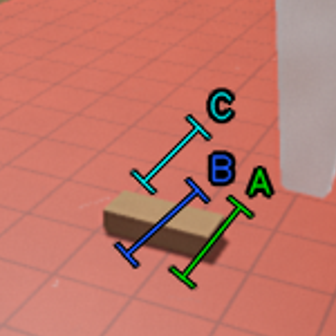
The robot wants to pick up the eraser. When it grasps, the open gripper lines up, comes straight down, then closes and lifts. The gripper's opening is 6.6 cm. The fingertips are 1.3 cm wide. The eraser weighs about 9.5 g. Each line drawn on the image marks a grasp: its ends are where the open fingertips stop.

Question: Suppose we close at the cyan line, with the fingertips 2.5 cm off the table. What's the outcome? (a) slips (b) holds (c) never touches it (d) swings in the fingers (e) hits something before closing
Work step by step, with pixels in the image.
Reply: Open fingertips: (143, 182) and (198, 127)
Way in: clear.
Between the pads: nothing. They close 1.4 cm short of it.
Answer: c
